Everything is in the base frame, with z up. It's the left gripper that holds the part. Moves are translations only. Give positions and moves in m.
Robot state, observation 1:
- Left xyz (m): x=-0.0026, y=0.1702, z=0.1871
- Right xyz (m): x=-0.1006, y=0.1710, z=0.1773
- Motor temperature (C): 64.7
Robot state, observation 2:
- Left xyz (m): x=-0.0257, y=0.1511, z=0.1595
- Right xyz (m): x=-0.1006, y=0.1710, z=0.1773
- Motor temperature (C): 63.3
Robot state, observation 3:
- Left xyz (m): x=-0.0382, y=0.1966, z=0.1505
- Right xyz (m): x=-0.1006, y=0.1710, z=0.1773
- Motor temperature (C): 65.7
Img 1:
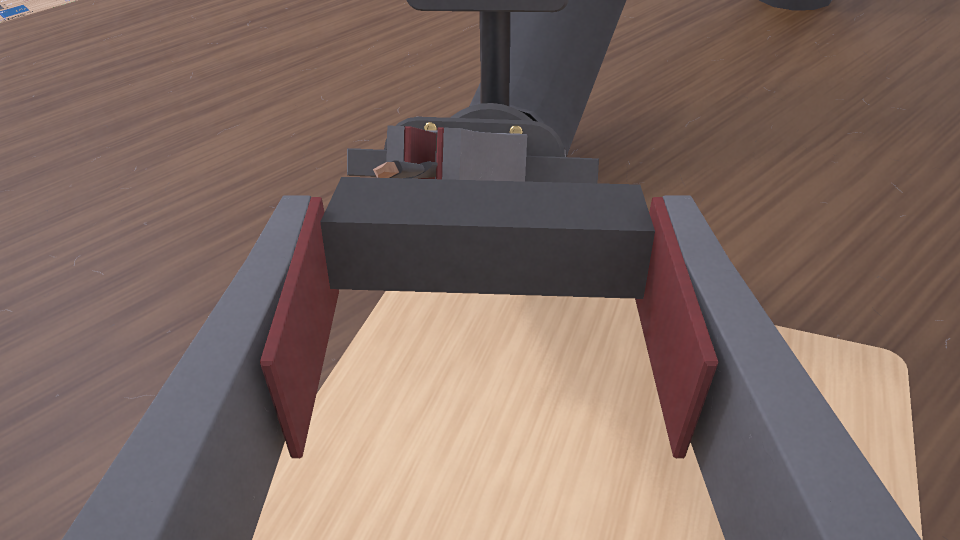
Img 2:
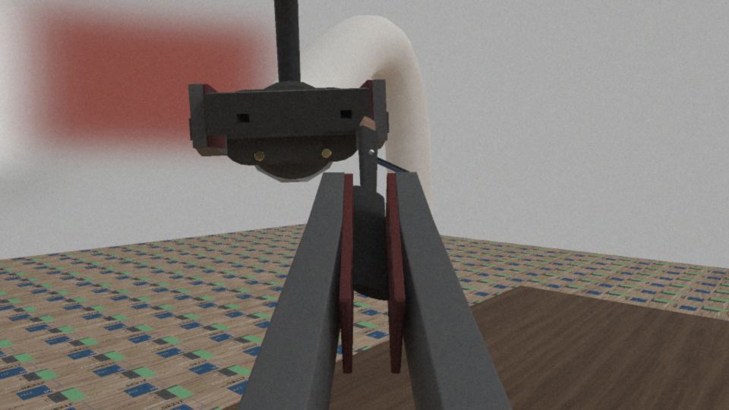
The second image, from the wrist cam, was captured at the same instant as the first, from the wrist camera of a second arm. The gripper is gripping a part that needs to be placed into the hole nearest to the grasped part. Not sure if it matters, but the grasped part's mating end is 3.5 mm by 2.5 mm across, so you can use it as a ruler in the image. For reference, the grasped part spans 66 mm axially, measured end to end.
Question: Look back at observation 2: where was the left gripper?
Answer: x=-0.0257, y=0.1511, z=0.1595
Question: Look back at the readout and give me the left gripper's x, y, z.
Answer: x=-0.0382, y=0.1966, z=0.1505
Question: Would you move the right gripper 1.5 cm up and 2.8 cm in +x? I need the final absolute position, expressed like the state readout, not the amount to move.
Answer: x=-0.0726, y=0.1710, z=0.1923
